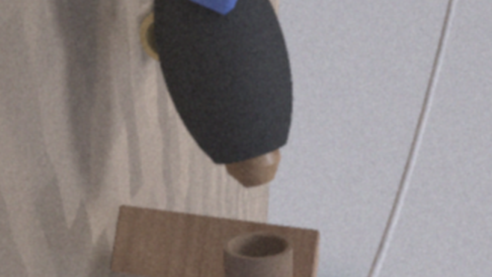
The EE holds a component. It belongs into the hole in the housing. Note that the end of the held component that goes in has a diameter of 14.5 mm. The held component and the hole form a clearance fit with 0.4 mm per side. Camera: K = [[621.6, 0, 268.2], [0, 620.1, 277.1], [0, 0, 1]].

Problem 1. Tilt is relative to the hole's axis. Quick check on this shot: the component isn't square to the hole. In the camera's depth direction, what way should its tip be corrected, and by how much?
Away from the camera, 6°
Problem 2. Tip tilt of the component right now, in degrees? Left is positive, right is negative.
-15°
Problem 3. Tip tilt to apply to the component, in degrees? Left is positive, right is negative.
+15°
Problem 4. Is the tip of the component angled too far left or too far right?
Too far right
